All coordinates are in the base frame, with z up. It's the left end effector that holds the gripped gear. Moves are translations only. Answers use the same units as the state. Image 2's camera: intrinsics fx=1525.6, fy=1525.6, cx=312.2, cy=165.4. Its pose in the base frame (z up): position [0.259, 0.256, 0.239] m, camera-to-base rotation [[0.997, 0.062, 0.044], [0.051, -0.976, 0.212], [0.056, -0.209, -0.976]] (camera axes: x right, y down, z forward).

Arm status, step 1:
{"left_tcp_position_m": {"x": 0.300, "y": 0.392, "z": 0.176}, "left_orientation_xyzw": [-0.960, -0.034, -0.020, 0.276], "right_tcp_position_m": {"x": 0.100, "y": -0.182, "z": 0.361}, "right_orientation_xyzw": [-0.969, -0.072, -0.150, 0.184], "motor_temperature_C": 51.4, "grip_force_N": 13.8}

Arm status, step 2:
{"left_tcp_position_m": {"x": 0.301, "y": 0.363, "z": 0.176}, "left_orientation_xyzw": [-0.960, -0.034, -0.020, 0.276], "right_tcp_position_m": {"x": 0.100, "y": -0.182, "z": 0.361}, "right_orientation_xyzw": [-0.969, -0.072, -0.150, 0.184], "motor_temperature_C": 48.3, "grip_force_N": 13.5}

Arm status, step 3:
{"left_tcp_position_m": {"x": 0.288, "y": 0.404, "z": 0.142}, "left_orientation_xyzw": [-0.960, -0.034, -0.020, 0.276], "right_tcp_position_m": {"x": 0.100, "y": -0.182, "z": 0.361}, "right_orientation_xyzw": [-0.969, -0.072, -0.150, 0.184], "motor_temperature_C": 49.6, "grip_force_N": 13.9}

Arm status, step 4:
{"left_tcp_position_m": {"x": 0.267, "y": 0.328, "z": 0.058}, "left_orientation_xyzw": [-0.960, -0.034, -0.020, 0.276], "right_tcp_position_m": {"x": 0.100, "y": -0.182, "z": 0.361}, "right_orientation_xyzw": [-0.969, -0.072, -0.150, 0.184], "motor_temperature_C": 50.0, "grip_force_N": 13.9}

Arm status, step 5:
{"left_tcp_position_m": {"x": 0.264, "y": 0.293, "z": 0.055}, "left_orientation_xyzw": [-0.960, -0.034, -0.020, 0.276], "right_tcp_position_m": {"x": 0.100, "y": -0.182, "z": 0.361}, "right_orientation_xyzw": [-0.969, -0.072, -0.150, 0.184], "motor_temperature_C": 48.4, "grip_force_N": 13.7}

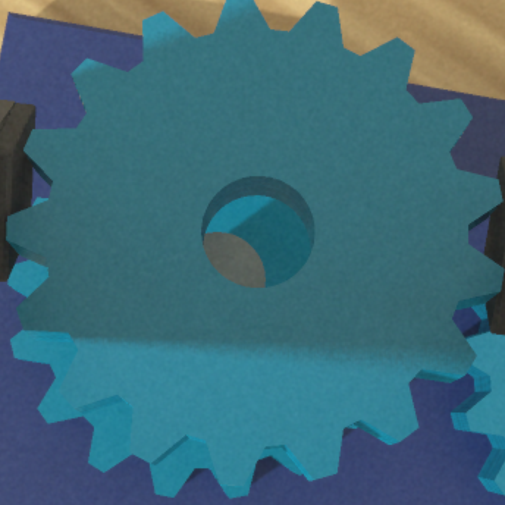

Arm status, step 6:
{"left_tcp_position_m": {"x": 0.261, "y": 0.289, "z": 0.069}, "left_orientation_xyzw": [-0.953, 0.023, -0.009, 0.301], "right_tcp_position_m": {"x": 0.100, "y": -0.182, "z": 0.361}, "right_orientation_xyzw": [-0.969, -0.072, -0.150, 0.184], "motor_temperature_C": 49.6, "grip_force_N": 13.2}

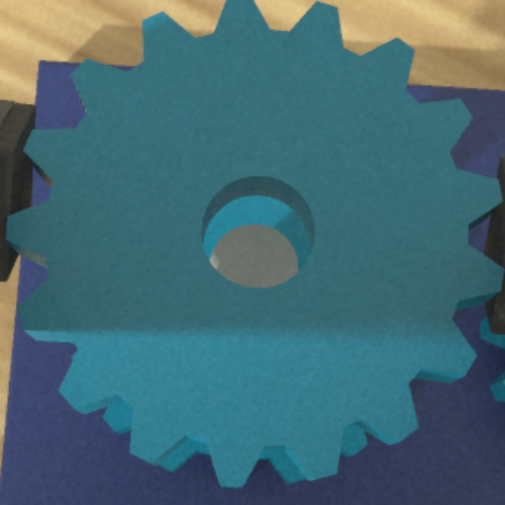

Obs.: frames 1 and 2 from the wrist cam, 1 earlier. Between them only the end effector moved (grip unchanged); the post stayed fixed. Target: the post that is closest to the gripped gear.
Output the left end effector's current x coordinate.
0.261

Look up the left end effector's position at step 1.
{"x": 0.300, "y": 0.392, "z": 0.176}

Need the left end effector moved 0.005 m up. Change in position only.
{"x": 0.000, "y": 0.000, "z": 0.005}

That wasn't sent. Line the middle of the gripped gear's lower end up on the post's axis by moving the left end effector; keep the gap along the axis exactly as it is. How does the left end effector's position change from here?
{"x": 0.000, "y": 0.000, "z": 0.000}

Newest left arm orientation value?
[-0.953, 0.023, -0.009, 0.301]
